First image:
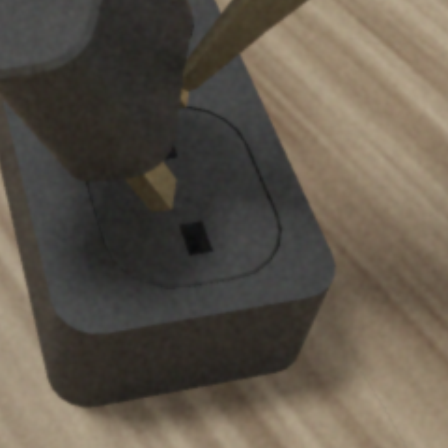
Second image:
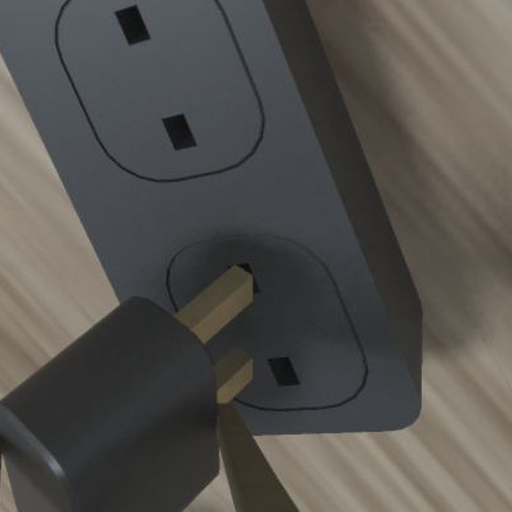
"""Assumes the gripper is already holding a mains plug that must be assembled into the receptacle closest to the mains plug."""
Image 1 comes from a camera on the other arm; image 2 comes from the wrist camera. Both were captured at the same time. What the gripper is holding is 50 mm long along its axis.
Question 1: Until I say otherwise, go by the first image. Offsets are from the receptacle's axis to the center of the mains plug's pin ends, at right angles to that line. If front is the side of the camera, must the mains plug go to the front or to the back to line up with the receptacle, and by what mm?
To the front, 5.3 mm.
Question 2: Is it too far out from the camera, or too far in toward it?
Too far out from the camera, 5.3 mm.
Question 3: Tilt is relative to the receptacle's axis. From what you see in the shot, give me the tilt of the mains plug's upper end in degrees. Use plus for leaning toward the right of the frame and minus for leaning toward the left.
-28°
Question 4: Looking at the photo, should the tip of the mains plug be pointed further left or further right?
It should be pointed further left.
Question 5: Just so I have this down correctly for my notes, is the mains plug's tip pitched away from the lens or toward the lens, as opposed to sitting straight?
Away
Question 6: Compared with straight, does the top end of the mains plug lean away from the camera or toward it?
toward
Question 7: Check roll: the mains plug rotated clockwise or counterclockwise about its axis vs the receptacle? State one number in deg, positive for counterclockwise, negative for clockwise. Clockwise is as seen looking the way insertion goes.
-25
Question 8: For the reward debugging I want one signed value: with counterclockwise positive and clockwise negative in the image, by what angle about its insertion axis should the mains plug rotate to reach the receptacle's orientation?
25°
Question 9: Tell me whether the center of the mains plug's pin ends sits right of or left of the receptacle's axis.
left
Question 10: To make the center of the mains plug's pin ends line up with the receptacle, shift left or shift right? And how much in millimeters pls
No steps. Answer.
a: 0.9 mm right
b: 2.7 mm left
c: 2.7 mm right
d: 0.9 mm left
c
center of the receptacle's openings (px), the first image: [178, 190]
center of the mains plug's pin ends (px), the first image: [172, 145]
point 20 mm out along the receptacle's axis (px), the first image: [193, 119]
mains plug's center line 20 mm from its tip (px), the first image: [128, 83]
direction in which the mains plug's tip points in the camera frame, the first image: [0.45, 0.52, 0.73]
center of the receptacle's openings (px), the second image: [263, 326]
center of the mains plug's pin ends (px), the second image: [245, 322]
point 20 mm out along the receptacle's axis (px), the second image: [244, 401]
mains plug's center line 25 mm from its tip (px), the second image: [152, 406]
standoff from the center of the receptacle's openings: 6.2 mm
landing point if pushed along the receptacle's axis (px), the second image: [251, 301]
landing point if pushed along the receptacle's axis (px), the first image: [168, 166]
